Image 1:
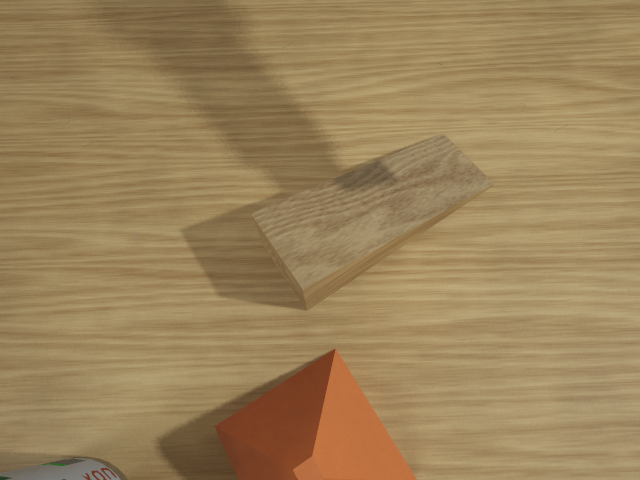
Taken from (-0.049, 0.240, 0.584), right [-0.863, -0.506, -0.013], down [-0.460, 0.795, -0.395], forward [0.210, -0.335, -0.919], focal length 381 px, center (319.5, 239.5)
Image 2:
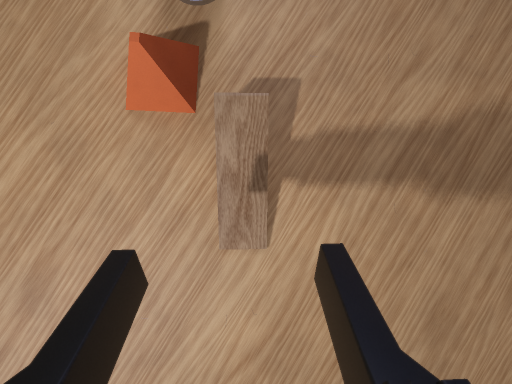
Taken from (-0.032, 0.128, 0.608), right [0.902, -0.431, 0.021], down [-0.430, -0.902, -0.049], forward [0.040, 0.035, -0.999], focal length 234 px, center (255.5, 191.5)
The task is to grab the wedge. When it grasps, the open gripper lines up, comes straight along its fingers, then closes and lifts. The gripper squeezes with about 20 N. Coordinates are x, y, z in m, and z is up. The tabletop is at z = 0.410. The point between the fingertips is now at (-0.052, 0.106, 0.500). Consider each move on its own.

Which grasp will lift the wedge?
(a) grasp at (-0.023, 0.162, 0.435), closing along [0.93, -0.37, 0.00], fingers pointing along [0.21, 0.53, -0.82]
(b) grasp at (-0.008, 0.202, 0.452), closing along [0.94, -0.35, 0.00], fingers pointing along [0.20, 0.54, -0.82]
(a)

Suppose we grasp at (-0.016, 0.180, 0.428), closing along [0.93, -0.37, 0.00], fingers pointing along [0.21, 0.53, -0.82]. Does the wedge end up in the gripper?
Yes

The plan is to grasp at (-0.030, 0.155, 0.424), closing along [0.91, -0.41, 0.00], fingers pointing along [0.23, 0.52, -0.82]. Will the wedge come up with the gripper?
Yes.

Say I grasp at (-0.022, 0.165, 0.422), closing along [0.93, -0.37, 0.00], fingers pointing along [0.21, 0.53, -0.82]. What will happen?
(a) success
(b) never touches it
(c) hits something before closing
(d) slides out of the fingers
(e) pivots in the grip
a

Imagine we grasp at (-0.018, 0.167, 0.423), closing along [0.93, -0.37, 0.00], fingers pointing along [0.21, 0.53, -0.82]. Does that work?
Yes

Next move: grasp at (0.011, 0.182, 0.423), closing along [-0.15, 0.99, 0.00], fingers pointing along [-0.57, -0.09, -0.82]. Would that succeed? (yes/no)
no

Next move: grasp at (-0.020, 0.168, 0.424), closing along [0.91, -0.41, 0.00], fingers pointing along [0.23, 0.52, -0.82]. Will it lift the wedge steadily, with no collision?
Yes.

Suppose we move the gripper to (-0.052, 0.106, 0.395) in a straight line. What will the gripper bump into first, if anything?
The table
